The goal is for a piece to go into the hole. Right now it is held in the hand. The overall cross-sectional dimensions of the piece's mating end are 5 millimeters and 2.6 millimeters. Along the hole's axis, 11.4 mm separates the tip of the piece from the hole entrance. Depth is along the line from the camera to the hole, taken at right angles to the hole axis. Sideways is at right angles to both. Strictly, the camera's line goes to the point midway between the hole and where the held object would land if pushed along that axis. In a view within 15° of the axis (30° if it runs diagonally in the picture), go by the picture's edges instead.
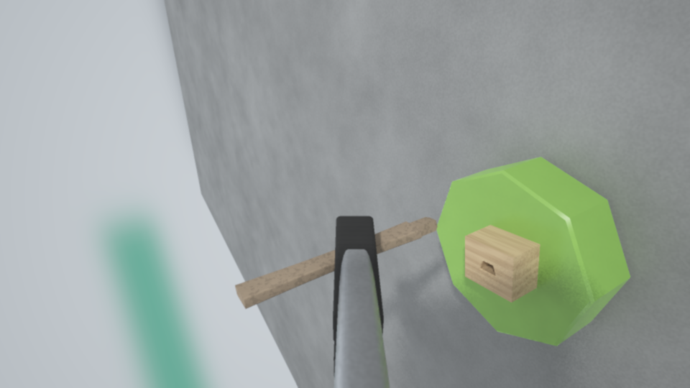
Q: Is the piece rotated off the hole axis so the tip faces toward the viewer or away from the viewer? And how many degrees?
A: 0°
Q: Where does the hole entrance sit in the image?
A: (487, 267)
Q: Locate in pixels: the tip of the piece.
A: (433, 221)
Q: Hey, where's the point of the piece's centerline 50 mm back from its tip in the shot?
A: (256, 290)
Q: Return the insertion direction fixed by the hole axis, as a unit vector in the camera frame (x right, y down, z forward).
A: [0.85, -0.27, 0.44]
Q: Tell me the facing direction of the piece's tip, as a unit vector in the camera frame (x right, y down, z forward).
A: [0.86, -0.26, 0.44]
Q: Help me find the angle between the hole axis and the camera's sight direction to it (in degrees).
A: 49°
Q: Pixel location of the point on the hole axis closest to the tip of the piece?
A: (457, 283)
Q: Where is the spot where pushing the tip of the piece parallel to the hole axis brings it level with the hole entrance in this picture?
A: (463, 209)
